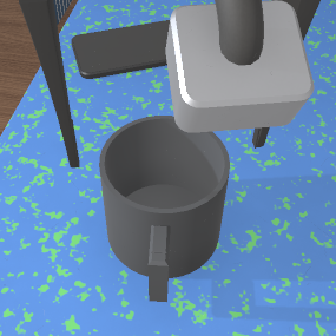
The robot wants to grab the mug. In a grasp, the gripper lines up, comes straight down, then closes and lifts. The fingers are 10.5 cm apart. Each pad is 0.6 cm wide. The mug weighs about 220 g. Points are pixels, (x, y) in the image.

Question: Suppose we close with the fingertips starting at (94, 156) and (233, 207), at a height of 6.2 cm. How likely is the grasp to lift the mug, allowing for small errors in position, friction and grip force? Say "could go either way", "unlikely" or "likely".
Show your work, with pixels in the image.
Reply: Way in: clear.
The fingers overlap it by 1.7 cm from their tips.
Width at the pads: 8.5 cm
Once gripped, the pads press on it head-on.
Weight: about 220 g
Center of mass: (163, 208), 0.3 cm horizontally from the middle of where it's gripped
The pads can hold that.
Answer: likely
